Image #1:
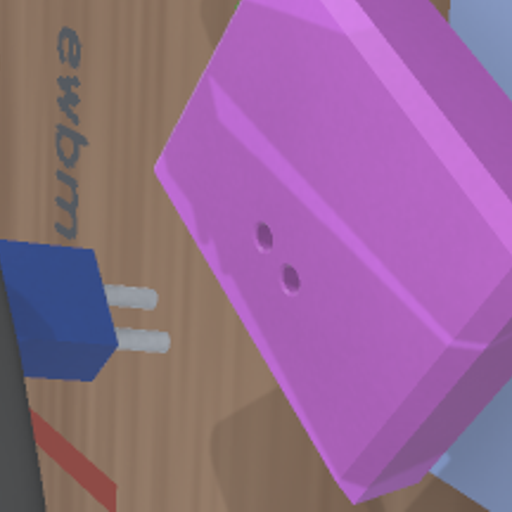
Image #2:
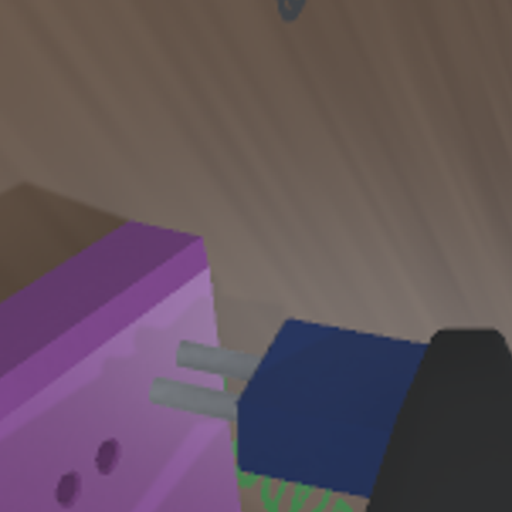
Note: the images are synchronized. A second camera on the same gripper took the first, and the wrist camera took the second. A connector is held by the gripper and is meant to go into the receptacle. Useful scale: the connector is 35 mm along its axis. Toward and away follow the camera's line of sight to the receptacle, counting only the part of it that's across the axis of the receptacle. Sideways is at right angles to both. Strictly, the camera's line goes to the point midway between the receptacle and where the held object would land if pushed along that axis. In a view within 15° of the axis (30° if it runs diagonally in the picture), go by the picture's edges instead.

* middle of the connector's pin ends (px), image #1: x=158, y=320
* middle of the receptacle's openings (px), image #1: x=275, y=258
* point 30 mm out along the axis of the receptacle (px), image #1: x=4, y=319
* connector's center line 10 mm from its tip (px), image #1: x=69, y=312
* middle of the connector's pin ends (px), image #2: x=168, y=371
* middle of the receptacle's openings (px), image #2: x=88, y=472
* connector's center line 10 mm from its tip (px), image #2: x=298, y=399
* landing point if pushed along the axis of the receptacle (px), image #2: x=83, y=345
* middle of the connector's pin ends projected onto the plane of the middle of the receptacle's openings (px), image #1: x=224, y=304
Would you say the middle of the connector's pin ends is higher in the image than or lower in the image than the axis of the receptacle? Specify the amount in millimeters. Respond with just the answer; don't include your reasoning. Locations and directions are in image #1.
lower, 3.2 mm
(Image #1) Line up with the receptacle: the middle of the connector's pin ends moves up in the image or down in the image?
up
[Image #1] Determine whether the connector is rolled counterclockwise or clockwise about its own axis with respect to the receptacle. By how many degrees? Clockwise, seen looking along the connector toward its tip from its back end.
0°
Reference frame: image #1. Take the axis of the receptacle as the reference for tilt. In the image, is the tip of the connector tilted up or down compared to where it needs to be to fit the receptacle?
down
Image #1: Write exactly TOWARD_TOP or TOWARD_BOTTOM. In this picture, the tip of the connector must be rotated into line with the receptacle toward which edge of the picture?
TOWARD_TOP
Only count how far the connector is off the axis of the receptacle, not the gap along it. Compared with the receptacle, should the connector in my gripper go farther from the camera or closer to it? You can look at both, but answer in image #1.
It should go closer to the camera.
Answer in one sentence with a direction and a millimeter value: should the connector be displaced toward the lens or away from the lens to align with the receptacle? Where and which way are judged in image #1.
It should be displaced 10.5 mm toward the lens.
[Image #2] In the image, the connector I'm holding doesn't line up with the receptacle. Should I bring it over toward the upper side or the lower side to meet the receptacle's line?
lower
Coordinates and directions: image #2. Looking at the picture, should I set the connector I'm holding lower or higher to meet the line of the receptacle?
lower
